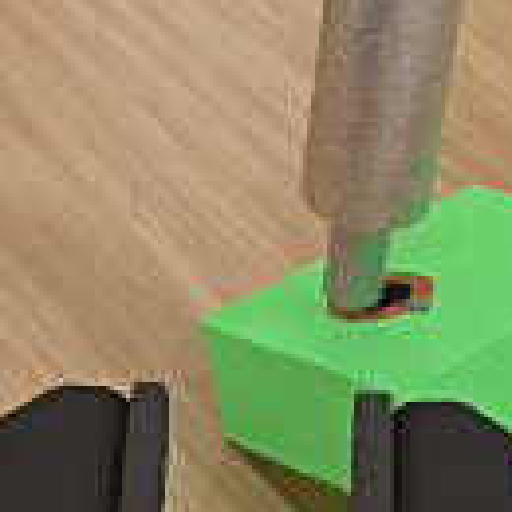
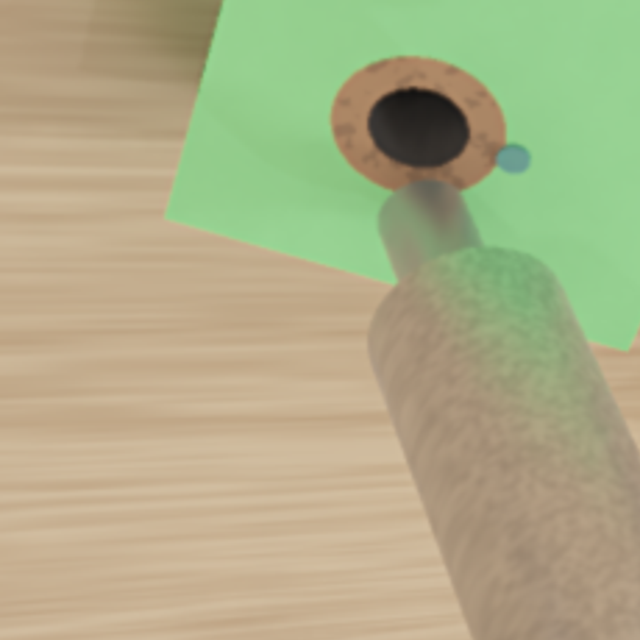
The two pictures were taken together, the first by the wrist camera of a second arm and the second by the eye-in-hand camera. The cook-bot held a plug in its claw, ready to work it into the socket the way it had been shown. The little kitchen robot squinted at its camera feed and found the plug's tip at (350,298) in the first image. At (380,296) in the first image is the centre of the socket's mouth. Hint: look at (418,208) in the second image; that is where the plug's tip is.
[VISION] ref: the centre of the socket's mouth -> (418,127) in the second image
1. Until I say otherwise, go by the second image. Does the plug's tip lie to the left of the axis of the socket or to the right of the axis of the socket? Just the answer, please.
Right
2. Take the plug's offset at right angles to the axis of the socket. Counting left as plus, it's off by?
-0.8 mm
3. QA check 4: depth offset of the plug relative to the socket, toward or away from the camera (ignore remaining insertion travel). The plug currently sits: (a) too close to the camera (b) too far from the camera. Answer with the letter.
b
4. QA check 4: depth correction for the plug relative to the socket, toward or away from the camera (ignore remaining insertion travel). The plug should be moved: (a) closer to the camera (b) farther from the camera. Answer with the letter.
a
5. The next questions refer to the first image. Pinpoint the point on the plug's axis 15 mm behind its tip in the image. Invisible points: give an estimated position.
(370,157)
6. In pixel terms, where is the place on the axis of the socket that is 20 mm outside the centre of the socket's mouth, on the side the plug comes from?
(338,94)
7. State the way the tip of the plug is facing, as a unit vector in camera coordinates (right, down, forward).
[-0.11, 0.85, 0.52]
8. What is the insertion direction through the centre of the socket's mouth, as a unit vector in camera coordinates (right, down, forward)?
[0.20, 0.92, 0.35]
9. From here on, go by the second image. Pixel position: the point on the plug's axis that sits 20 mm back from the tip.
(513,435)
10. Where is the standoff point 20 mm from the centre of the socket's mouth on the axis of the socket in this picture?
(376,363)
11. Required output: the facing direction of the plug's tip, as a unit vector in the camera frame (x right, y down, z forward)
[-0.33, -0.67, 0.66]
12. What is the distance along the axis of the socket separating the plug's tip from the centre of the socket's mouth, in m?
0.0019
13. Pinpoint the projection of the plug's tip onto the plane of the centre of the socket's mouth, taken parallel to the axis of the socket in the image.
(422,187)
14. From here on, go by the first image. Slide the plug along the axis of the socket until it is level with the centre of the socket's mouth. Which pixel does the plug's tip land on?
(354,317)
